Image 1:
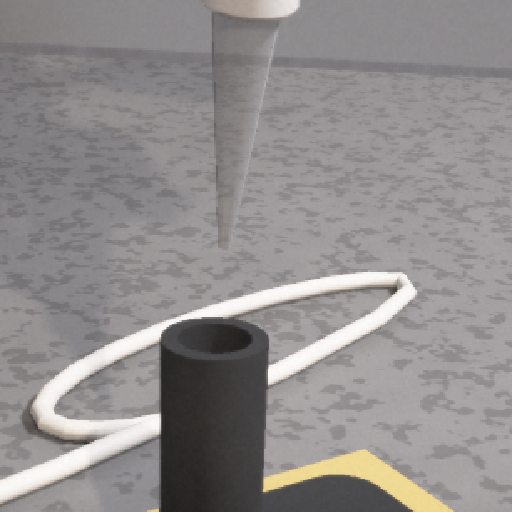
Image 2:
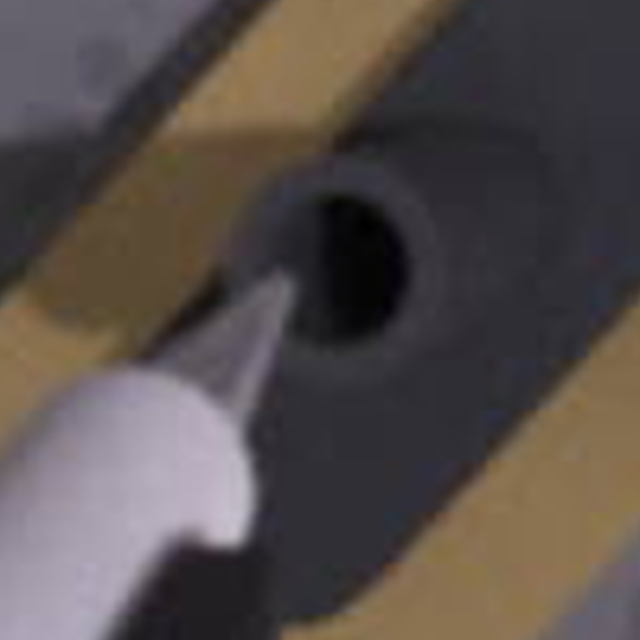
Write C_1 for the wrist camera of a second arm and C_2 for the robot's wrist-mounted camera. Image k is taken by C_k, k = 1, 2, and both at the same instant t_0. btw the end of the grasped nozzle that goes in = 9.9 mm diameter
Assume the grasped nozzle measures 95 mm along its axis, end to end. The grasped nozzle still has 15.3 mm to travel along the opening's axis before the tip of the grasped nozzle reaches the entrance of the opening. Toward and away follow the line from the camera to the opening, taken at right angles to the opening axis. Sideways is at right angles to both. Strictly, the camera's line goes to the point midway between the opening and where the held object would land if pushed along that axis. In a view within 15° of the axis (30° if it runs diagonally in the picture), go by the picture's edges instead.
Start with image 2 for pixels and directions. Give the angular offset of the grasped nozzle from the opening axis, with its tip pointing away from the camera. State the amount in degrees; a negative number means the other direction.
2

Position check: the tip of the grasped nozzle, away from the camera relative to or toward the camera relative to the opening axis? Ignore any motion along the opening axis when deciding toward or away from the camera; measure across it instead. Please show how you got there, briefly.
Image 2: tip at (281, 285), opening at (335, 269)
Image 1: tip at (224, 246), opening at (215, 337)
Let g be the gap along the axis, d the offset away from image 2's camera, and s the offset downward in image 2
s ≈ -0.4 mm
In image 2 it looks 3.9 mm out along the axis: 0.32 g + 0.95 d = 3.9
In image 1 it looks 14.3 mm out along the axis: 0.92 g - 0.04 d - 0.4 s = 14.3
Solving: g = 15.3 mm, d = -1.1 mm
Answer: Toward

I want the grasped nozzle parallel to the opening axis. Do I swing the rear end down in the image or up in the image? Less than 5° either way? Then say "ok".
Up

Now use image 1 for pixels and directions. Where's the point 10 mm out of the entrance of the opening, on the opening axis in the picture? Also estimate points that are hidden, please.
(216, 279)

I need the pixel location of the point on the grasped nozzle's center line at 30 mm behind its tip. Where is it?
(241, 66)

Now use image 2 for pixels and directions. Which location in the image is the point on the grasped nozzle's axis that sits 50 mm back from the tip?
(76, 557)

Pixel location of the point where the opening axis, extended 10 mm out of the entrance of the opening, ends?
(293, 286)

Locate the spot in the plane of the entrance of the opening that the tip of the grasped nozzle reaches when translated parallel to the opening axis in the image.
(346, 258)

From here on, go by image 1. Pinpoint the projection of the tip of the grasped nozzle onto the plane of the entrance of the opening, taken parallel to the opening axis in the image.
(221, 336)

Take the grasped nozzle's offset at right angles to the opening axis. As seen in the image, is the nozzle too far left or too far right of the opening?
Too far right

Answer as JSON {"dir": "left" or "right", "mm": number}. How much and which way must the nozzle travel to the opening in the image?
{"dir": "left", "mm": 1.1}
